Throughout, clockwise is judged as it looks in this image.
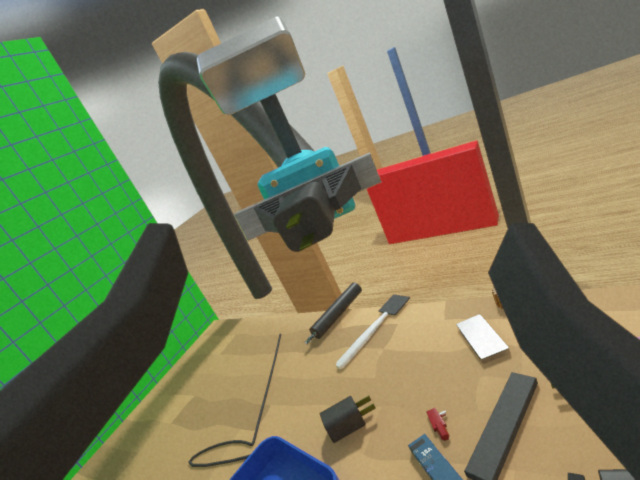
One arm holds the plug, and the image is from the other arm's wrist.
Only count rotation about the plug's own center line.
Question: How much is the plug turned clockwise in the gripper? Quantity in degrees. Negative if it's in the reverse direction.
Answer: -6
